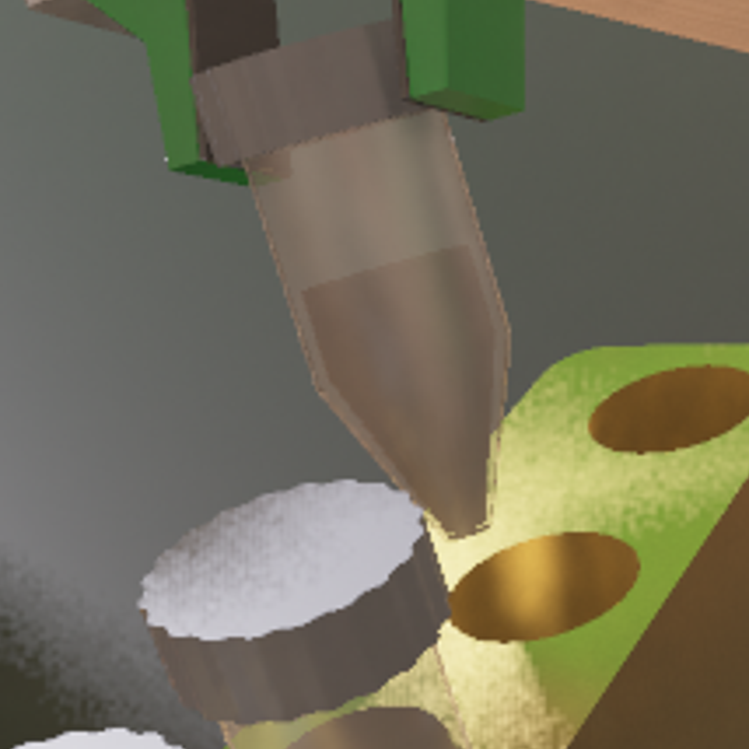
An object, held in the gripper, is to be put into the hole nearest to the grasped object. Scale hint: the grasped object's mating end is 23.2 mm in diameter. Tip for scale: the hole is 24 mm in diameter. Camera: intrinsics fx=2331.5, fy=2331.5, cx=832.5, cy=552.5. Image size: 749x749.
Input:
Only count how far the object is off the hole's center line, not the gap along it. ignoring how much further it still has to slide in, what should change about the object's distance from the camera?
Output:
make it farther

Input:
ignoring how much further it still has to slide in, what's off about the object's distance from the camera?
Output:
it's too close

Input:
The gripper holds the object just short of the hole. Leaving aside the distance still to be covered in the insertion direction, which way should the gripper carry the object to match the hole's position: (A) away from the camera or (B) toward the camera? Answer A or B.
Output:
A

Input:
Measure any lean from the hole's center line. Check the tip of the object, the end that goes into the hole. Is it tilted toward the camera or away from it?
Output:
Toward the camera

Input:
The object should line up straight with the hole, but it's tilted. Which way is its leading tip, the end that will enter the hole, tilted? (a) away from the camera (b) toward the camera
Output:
b

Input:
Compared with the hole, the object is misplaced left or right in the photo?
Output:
Left

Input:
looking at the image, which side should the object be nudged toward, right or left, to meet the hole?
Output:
right
